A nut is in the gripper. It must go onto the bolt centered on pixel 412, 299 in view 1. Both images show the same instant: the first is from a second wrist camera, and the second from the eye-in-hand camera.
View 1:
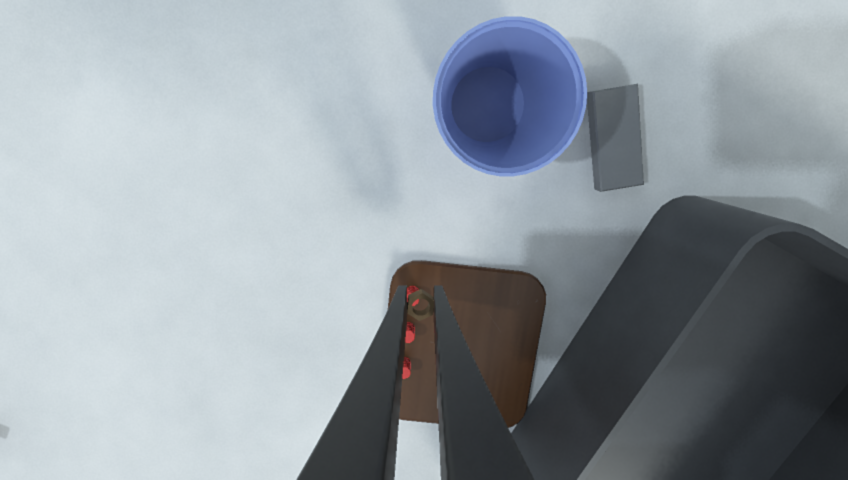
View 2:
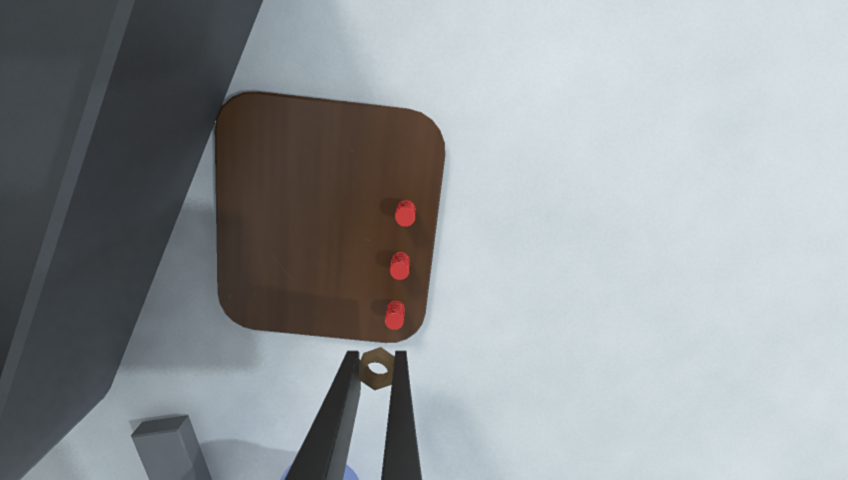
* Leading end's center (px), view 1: (419, 302)
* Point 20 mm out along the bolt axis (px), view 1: (410, 318)
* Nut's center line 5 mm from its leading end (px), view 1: (420, 307)
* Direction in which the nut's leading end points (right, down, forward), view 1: [-0.10, -0.23, 0.97]
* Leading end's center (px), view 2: (379, 363)
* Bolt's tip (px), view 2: (394, 321)
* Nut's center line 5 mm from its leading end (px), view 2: (376, 373)
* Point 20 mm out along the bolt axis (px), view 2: (390, 355)
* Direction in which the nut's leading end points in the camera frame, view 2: [0.10, -0.30, 0.95]
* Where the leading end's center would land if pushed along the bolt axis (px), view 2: (383, 335)
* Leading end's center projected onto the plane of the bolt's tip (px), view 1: (420, 288)
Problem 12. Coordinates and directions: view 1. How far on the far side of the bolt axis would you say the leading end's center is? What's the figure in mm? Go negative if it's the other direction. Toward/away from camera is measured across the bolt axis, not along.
-5.0
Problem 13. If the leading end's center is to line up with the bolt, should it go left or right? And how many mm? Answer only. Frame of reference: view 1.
3.1 mm left
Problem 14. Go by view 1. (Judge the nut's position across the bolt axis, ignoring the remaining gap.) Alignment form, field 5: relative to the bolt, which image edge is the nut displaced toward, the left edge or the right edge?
Right edge
